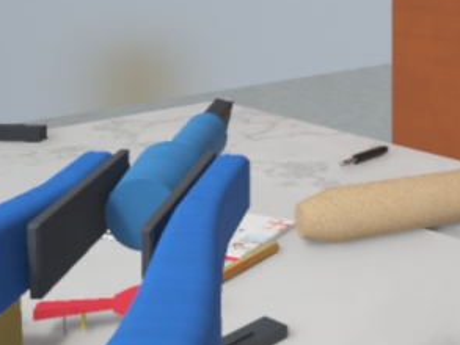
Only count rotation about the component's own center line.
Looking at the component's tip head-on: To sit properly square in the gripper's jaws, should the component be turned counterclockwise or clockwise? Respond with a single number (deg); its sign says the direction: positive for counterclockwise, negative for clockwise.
-13
